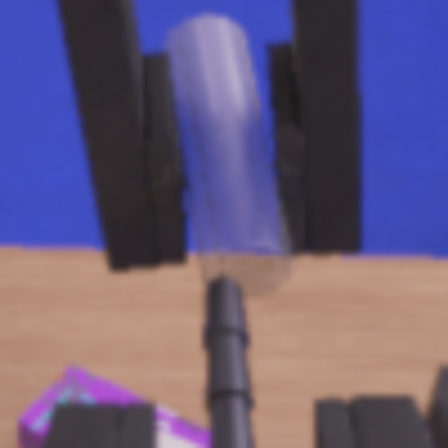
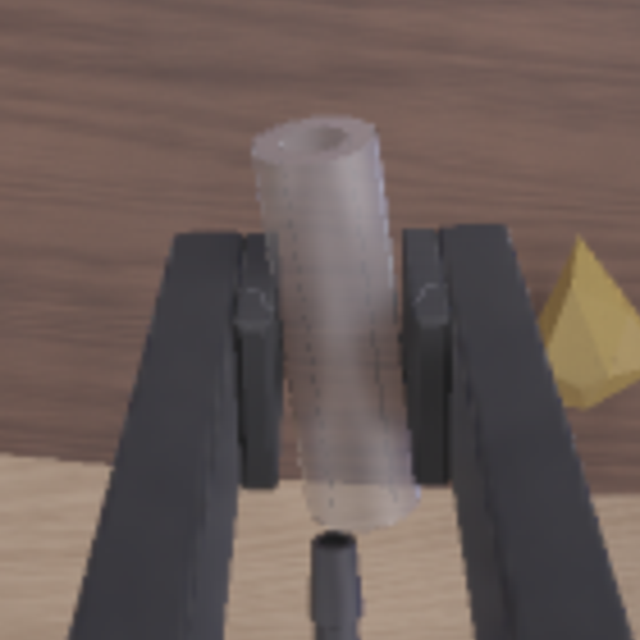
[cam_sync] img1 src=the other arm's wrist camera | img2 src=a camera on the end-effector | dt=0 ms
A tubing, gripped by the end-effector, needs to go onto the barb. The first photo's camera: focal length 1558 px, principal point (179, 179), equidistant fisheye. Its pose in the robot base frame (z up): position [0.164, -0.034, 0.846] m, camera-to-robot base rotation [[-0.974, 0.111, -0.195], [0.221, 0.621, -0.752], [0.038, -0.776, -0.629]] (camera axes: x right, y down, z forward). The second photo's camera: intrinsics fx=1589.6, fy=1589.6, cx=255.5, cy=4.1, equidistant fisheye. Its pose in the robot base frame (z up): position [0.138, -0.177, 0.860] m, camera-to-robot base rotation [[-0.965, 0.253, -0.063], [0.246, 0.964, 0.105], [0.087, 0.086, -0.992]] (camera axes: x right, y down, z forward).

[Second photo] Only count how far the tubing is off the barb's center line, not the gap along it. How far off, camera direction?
1 mm too far from the camera.
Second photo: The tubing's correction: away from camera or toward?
Toward the camera.
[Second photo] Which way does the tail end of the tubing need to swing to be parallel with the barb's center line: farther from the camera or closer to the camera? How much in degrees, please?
Farther, 7°
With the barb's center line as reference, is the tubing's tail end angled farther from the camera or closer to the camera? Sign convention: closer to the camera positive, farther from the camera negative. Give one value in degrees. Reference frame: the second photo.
+7
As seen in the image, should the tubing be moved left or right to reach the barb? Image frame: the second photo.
Left
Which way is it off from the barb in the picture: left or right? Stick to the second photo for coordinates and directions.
Right
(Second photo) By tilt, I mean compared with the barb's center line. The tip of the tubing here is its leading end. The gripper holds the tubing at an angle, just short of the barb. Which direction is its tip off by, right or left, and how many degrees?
Right, 6 degrees
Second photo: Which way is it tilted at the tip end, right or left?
right
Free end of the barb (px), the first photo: (223, 289)
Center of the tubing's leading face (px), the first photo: (248, 273)
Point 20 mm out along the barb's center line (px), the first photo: (215, 134)
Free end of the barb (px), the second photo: (333, 540)
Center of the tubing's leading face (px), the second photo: (363, 502)
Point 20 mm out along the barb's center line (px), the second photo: (326, 281)
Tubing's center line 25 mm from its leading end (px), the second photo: (320, 187)
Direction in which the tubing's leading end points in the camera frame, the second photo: [0.14, 0.95, 0.27]
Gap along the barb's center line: 3 mm
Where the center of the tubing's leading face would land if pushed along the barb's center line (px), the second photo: (364, 533)
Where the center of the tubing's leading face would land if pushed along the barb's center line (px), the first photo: (249, 295)
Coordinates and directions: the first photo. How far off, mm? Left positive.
-2 mm
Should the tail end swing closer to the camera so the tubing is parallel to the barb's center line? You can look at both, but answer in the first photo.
No
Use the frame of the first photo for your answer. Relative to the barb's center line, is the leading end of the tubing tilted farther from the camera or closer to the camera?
Farther
